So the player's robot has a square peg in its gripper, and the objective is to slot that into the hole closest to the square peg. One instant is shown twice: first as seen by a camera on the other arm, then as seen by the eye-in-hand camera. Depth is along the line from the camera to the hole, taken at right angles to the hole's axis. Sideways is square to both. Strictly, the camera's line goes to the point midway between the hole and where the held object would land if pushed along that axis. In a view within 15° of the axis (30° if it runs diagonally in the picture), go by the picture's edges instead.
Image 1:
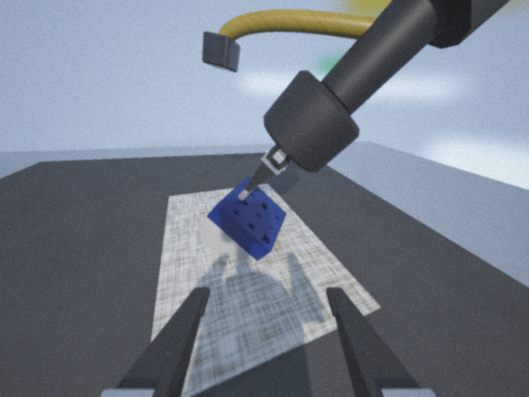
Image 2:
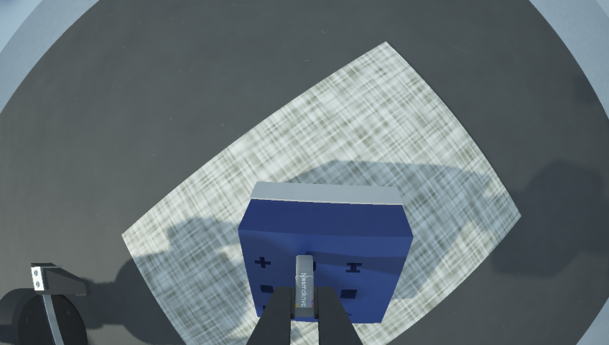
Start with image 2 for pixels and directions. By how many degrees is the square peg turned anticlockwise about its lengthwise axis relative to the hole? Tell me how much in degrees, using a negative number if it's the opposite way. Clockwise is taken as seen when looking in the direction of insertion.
-1.2
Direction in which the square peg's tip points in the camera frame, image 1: [-0.66, 0.59, 0.46]
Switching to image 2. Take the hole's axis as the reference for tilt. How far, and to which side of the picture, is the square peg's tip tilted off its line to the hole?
4.8° to the left
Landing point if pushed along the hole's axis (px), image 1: [239, 199]
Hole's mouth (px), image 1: [244, 202]
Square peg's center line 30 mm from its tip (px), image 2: [304, 312]
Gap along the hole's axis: 3 mm
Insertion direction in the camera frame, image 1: [-0.62, 0.57, 0.54]
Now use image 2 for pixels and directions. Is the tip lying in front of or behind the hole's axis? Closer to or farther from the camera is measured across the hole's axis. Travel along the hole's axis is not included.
In front
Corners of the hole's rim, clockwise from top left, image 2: [299, 260], [316, 261], [315, 271], [299, 270]
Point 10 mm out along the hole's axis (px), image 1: [249, 198]
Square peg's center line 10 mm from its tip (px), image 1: [245, 192]
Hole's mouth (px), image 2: [307, 266]
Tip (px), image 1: [241, 197]
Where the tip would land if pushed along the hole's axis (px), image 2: [304, 255]
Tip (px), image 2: [304, 260]
